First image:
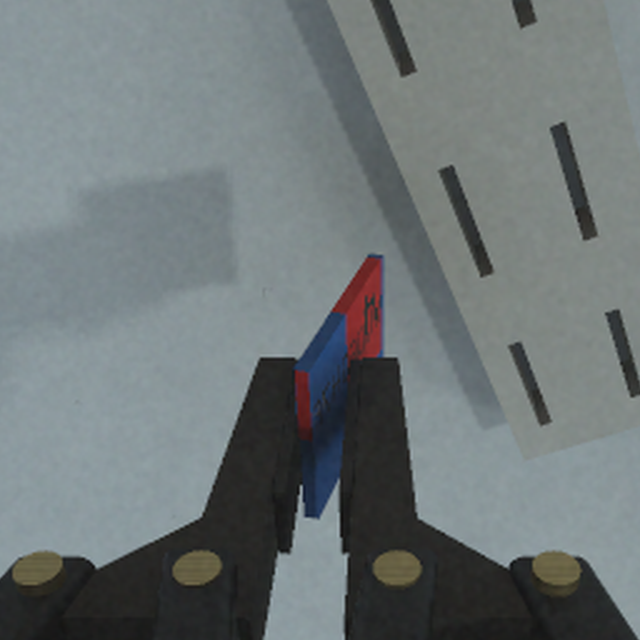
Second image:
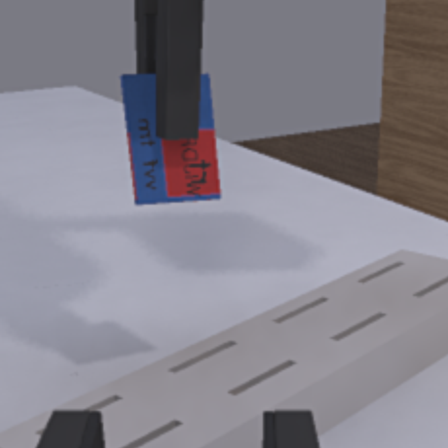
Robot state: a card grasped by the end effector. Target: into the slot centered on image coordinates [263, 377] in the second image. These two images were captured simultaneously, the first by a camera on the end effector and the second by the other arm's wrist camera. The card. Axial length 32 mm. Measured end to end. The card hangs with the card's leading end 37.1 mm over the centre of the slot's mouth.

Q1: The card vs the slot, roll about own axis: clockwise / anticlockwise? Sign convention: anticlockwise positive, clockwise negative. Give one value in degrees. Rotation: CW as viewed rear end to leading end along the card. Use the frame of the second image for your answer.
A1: -22

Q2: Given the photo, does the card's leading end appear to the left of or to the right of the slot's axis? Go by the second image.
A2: left

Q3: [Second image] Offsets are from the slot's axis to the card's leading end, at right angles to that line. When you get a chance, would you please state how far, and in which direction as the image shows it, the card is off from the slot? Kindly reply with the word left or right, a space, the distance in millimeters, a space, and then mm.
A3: left 20.0 mm

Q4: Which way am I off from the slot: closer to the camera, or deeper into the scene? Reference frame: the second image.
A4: Deeper into the scene.

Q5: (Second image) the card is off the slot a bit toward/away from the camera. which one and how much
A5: away, 31.9 mm

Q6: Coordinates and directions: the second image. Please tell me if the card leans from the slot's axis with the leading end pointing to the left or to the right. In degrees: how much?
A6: right, 3 deg

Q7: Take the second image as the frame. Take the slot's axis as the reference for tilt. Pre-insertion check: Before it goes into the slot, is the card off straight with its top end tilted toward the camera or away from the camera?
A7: Its top end is tilted 17° away from the camera.
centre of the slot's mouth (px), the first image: (575, 184)
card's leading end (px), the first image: (377, 324)
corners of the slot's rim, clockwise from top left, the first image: (549, 127), (565, 121), (598, 236), (583, 241)
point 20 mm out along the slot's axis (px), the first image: (597, 237)
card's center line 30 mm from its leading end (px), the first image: (311, 439)
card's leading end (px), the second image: (179, 202)
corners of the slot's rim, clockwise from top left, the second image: (226, 392), (288, 359), (297, 362), (235, 395)
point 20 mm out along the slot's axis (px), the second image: (261, 303)
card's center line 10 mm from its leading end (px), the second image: (174, 163)
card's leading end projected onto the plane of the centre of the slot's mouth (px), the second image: (187, 331)
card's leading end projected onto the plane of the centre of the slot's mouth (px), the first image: (373, 210)

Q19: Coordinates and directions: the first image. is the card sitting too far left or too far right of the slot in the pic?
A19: too far left

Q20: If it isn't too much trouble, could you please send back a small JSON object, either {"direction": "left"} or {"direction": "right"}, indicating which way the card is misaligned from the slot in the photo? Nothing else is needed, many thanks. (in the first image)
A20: {"direction": "left"}

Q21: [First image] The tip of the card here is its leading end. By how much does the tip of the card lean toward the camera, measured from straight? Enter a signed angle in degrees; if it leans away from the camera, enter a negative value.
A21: -9°

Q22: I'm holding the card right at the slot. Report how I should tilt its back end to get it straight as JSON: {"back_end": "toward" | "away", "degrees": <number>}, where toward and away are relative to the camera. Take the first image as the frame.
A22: {"back_end": "away", "degrees": 9}
